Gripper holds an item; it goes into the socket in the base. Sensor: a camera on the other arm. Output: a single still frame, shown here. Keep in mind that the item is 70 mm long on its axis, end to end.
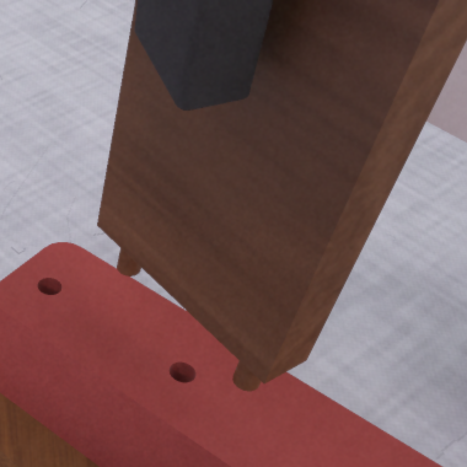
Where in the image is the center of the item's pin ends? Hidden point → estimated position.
[183, 323]

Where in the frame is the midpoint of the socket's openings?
[113, 327]

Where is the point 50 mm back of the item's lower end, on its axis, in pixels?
[267, 54]

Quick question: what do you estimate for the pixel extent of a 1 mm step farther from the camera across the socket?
4.1

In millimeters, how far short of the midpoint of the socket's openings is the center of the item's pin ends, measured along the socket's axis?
7 mm

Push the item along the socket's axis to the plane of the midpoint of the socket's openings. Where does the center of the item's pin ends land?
[174, 352]

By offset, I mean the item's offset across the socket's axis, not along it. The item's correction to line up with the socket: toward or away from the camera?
Away

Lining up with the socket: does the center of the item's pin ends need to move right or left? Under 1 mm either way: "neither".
left

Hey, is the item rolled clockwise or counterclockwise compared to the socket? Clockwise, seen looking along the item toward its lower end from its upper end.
clockwise

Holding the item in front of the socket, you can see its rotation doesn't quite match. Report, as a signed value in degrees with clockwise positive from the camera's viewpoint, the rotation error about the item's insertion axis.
+15 degrees

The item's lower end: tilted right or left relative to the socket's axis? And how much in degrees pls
right, 1°

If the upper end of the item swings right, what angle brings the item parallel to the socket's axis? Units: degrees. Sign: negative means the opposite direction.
1

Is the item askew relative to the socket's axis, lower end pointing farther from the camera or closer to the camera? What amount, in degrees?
farther, 1°

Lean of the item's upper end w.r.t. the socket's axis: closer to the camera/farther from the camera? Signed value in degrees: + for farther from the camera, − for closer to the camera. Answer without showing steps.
-1
